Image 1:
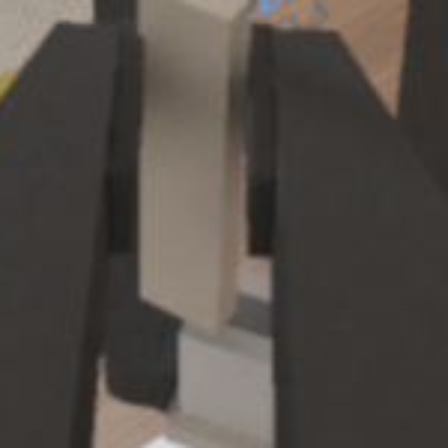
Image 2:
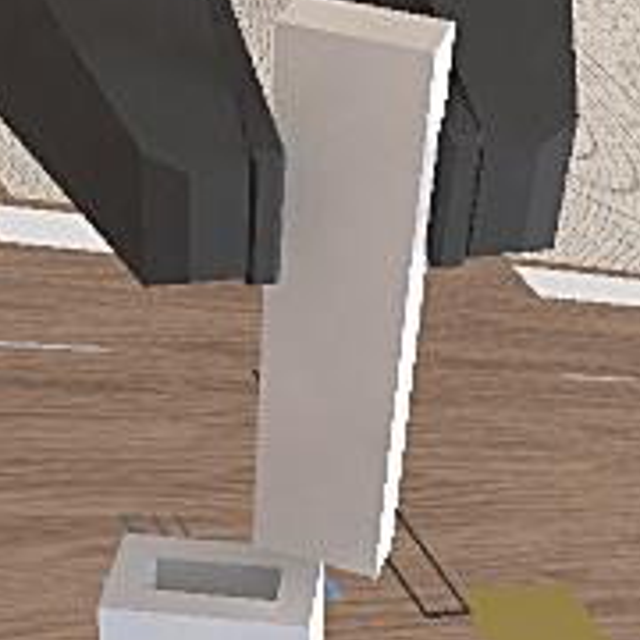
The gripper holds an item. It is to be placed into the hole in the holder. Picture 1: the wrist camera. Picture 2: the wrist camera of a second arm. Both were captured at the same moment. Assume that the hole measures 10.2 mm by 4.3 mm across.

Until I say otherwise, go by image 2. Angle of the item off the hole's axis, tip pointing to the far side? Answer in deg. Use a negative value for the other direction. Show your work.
Tip at (321, 544)
30 mm back along its center line: (349, 208)
If it were straight, that would be at (336, 171)
The difference has a component of 30.7 px to the near side
At about 6.05 px/mm, that's 30.7 / 6.05 = 5.1 mm
Its rear end leans asin(5.1 / 30) = 10° that way, so its tip points to the far side
Answer: +10
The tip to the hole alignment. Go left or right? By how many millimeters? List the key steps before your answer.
Tip at (321, 544), hole at (213, 578)
Gap along the axis ≈ 2.3 mm
Pushed straight in, it lands at (321, 568)
Its miss has a component of 107.0 px right
Scale that way ≈ 13.01 px/mm
Offset = 107.0 / 13.01 = 8.2 mm
Answer: left, 8.2 mm
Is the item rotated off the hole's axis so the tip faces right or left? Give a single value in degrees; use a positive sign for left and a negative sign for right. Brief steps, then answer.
Tip at (321, 544)
30 mm back along its center line: (349, 208)
If it were straight, that would be at (336, 171)
The difference has a component of 11.1 px right
At about 15.33 px/mm, that's 11.1 / 15.33 = 0.7 mm
Its rear end leans asin(0.7 / 30) = 1° that way, so its tip points left
Answer: +1
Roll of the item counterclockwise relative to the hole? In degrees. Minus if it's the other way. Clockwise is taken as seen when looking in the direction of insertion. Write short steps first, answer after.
Across its tip, its midline runs from (261, 527) to (383, 561)
Matched to the hole, that would run from (258, 536) to (386, 552)
So it's rolled about 12° clockwise
Answer: -12
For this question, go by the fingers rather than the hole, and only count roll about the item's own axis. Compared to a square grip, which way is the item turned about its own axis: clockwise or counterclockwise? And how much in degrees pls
clockwise, 31 degrees
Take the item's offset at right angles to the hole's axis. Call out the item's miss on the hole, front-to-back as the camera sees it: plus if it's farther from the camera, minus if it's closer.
+1.5 mm
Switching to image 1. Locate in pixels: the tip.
(187, 304)
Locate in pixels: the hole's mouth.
(263, 318)
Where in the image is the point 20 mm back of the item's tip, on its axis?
(191, 170)
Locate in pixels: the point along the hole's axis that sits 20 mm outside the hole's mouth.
(271, 213)
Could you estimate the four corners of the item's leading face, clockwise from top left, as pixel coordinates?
(159, 273), (235, 311), (216, 336), (140, 296)
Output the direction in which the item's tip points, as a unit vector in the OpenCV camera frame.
[-0.02, 0.84, 0.55]
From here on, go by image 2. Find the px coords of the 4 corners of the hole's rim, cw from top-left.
(153, 556), (283, 568), (276, 601), (142, 588)
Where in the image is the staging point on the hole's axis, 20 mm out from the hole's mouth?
(213, 345)
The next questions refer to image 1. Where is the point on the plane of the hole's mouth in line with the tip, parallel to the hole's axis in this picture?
(187, 315)
